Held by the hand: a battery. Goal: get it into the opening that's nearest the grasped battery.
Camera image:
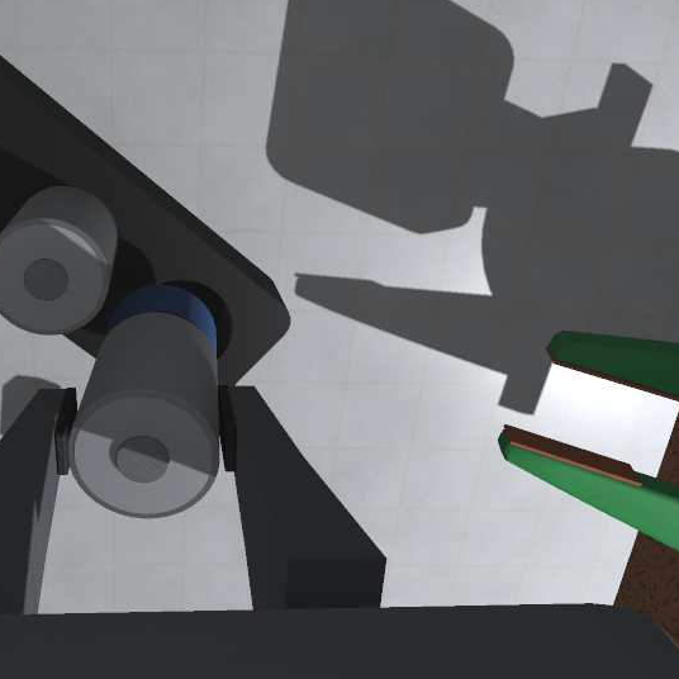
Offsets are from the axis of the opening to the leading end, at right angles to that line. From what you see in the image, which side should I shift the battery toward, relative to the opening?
The right
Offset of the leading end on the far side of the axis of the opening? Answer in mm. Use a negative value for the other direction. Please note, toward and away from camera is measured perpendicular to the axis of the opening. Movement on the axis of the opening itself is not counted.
-5.8
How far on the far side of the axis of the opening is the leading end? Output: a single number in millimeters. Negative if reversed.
-5.8
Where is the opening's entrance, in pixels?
(180, 328)
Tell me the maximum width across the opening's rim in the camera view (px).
104 px
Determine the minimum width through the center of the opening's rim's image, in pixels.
94 px
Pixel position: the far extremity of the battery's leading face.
(164, 382)
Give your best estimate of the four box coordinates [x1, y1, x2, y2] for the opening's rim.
[128, 280, 232, 375]
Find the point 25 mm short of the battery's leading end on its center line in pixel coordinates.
(155, 374)
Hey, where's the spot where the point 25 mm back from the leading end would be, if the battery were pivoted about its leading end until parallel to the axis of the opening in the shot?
(162, 374)
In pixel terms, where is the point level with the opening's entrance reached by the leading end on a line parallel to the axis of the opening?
(161, 313)
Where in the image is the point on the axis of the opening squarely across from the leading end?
(182, 350)
